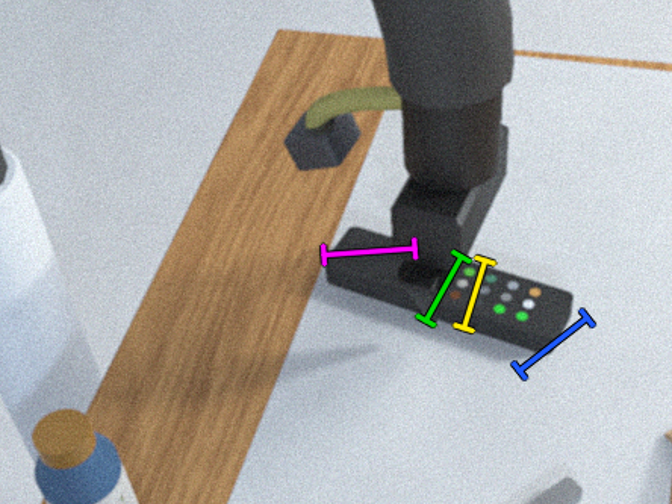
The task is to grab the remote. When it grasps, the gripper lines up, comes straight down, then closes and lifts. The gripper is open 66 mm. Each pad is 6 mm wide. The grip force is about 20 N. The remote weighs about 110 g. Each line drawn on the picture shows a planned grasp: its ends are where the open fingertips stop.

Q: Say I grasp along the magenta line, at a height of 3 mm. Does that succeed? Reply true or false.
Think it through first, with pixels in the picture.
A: Open fingertips: [323, 254] and [414, 248]
Way in: clear.
The fingers overlap it by 15 mm from their tips.
They meet a corner or a slope.
That's too steep for friction to hold.
Answer: false
